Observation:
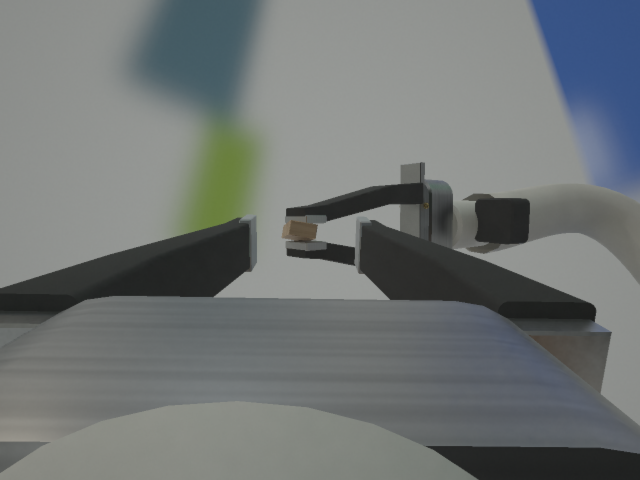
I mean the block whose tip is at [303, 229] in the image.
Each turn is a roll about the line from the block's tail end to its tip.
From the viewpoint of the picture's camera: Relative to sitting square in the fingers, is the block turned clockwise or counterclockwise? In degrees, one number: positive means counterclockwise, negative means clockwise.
-11
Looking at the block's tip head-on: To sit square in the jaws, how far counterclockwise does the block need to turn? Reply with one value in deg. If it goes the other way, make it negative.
11
